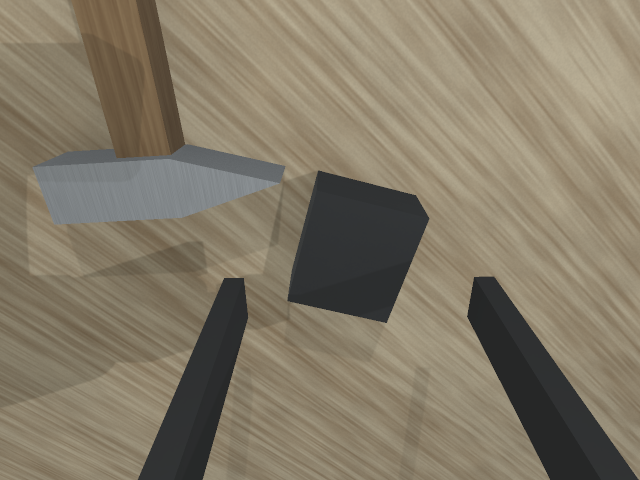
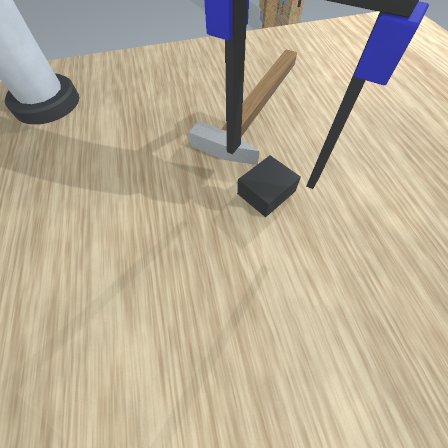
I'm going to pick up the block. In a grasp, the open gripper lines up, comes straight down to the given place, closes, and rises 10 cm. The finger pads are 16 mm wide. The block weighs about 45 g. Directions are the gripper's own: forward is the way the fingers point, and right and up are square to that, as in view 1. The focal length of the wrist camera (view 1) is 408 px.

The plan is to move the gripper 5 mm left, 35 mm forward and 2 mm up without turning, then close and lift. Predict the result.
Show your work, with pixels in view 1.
Open fingertips: (248, 246) and (431, 245)
Their height above the table: 11 mm
Way in: clear.
The fingers overlap it by 14 mm from their tips.
Width at the pads: 45 mm
Once gripped, the pads press on it about 10° from head-on.
Weight: about 45 g
Center of mass: (352, 247), 0 mm horizontally from the middle of where it's gripped
The pads can hold that.
Answer: It's held firmly, and lifts cleanly.

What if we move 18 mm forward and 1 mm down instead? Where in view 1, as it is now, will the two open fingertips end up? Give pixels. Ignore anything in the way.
(254, 272) and (454, 271)

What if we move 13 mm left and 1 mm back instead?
(207, 299) and (432, 298)

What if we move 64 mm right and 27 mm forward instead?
(421, 258) and (614, 257)
